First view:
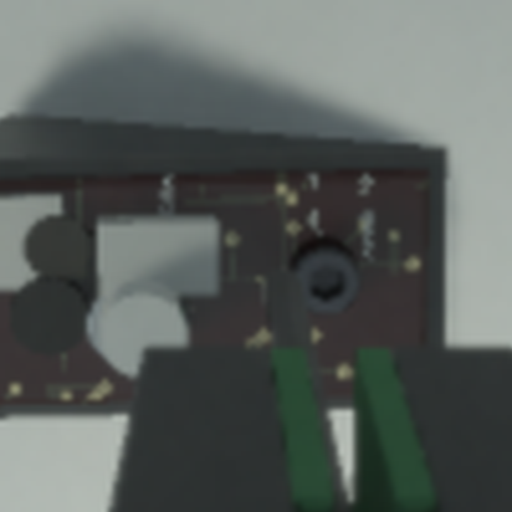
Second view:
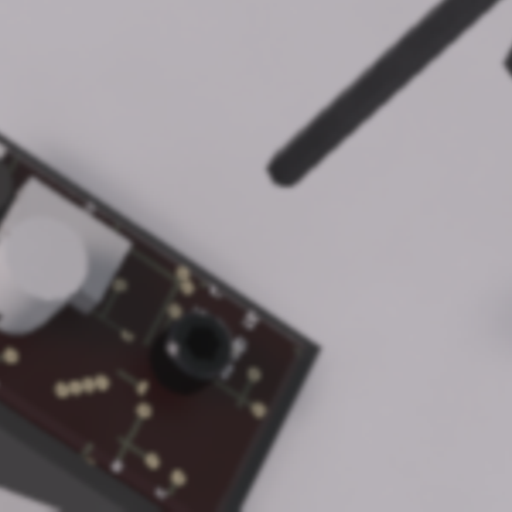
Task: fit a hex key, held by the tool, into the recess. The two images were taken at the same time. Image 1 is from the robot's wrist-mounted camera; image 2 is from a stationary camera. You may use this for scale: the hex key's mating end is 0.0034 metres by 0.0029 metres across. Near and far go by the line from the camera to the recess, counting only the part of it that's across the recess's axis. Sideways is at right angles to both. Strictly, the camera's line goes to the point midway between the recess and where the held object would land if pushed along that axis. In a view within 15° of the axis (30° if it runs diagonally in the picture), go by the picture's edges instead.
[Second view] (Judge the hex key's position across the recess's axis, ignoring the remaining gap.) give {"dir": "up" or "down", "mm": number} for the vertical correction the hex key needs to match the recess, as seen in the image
{"dir": "down", "mm": 6.6}

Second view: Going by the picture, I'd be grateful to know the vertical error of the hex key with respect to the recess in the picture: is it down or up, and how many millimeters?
Up, 6.6 mm

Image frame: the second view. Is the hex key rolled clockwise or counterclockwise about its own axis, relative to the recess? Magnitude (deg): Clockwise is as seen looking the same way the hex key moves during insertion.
clockwise, 1°

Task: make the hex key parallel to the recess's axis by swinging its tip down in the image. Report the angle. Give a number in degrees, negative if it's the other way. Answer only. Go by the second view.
0

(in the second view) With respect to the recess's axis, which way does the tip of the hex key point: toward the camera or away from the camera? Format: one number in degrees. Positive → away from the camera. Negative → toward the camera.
0

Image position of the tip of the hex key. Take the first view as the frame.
[281, 285]

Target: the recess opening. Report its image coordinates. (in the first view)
[326, 283]

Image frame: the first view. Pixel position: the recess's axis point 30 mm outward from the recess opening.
[351, 379]

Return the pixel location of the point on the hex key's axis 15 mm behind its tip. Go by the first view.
[290, 335]

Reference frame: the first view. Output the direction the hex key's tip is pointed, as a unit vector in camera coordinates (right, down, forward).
[0.00, -0.28, 0.96]

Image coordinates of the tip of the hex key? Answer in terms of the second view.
[281, 172]

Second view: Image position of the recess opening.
[203, 343]

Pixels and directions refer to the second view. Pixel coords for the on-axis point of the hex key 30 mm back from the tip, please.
[430, 36]

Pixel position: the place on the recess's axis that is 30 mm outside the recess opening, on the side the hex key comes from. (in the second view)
[340, 224]

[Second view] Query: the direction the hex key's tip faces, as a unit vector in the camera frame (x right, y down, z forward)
[-0.40, 0.46, 0.80]

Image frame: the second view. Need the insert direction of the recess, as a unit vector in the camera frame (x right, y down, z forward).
[-0.40, 0.46, 0.80]

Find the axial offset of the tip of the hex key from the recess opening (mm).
22.3 mm

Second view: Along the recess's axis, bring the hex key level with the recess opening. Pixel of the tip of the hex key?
[182, 262]

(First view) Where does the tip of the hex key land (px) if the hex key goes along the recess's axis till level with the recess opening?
[269, 222]
